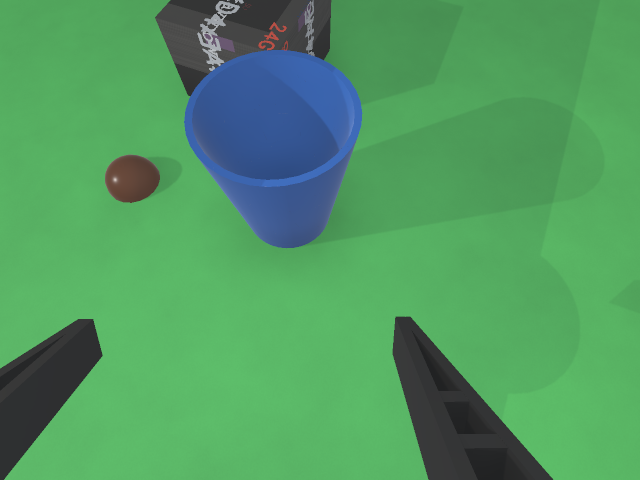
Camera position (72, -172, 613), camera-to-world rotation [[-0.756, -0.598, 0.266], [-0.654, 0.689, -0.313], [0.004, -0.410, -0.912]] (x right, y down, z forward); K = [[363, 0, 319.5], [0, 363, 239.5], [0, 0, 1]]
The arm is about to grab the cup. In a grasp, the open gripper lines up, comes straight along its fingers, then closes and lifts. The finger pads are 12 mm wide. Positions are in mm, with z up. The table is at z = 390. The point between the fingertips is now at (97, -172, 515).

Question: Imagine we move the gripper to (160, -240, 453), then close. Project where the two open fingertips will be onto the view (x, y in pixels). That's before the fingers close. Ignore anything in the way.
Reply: (203, 175) and (352, 175)

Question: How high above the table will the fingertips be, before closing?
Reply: 63 mm

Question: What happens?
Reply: It's held firmly, and lifts cleanly.

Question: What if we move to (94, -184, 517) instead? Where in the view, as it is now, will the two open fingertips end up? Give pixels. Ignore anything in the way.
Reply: (140, 306) and (433, 304)

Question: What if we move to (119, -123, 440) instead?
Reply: (68, 420) and (252, 418)

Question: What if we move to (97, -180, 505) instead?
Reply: (141, 321) and (403, 319)

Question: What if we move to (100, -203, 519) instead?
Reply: (177, 243) and (454, 242)

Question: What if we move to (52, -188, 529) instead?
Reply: (259, 410) and (632, 407)

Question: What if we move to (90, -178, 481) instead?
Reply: (179, 355) and (404, 353)
